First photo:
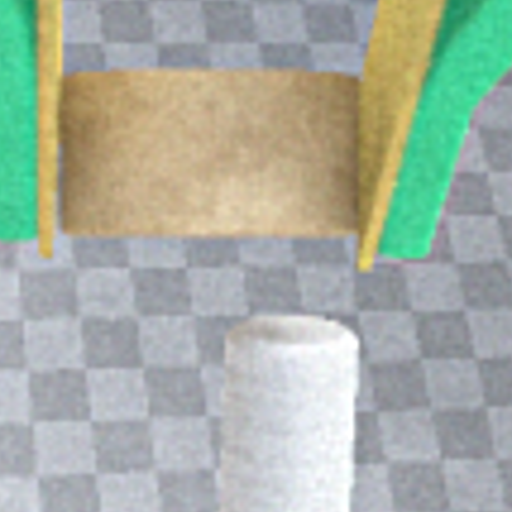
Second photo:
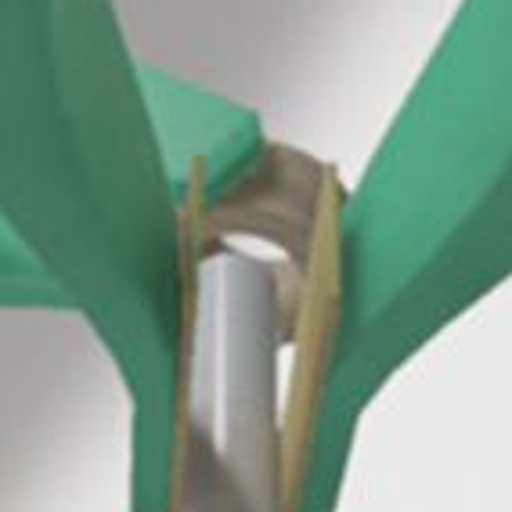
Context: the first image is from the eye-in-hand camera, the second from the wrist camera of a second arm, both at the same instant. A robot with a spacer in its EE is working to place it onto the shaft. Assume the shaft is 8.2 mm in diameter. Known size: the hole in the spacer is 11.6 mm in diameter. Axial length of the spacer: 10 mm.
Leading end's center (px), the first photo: [208, 234]
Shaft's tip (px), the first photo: [292, 329]
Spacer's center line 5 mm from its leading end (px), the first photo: [208, 153]
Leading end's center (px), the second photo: [244, 281]
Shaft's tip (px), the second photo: [231, 283]
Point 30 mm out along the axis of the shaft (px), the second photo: [233, 77]
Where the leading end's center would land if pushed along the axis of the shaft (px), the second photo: [244, 325]
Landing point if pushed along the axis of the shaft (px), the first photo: [205, 326]
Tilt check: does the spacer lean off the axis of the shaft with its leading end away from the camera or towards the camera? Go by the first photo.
Towards
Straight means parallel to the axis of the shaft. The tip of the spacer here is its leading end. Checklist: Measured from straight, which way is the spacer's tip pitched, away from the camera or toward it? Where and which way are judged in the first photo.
The tip is pitched 11.5° toward the camera.
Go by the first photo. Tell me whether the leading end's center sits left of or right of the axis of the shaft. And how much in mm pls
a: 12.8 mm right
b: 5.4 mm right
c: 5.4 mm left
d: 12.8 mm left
c
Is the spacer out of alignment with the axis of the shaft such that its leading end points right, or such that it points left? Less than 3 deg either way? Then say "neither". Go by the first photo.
neither
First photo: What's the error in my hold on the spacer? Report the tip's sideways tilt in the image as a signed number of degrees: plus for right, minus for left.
2.3°
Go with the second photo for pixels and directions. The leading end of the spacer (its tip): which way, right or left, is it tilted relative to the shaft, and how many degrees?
Left, 11.7°
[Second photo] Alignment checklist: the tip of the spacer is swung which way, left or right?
left
